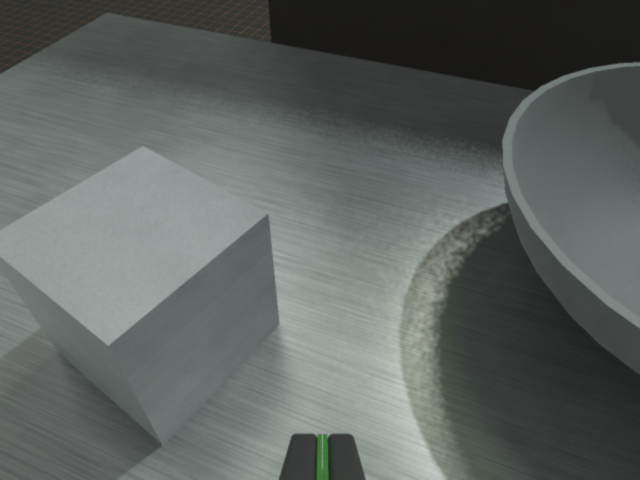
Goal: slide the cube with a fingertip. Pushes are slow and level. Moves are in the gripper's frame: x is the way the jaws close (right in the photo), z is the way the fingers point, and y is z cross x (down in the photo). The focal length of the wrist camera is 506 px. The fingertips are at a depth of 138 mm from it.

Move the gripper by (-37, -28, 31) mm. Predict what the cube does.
It slides, and turns counterclockwise by about 10° (seen from above).

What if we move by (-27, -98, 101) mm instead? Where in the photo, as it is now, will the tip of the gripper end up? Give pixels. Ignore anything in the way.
(264, 145)

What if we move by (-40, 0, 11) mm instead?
(188, 440)
